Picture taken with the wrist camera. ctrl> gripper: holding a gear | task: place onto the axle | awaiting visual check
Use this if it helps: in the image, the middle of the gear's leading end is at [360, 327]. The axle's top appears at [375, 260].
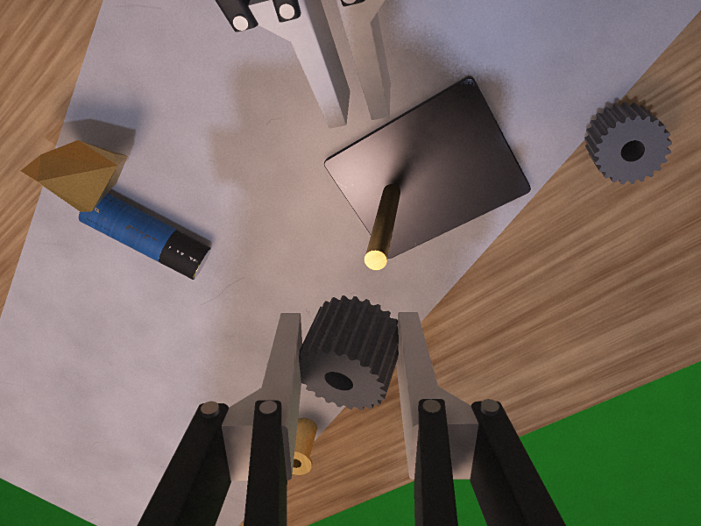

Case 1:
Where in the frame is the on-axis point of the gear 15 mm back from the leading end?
[346, 361]
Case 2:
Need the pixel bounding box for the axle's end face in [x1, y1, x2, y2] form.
[364, 250, 386, 269]
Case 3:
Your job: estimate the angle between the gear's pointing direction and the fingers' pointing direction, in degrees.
23°
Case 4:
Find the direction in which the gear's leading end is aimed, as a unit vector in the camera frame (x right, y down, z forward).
[0.31, -0.67, 0.67]
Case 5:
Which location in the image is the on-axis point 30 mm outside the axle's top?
[366, 300]
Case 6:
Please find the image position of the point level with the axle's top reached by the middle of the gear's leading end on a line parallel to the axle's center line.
[375, 262]
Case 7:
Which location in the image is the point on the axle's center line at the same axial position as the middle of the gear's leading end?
[360, 325]
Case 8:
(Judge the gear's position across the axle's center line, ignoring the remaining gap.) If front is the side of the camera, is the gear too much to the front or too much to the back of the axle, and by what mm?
Too much to the back, 1 mm.
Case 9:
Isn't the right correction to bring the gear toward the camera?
Yes
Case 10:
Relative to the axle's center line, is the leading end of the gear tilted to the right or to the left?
right
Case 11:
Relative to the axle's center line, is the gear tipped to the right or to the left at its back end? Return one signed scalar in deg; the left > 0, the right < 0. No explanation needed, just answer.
7
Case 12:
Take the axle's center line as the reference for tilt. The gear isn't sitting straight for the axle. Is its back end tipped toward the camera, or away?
Away
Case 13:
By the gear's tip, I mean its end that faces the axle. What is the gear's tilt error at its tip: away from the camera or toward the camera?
The tip is off by 16° toward the camera.
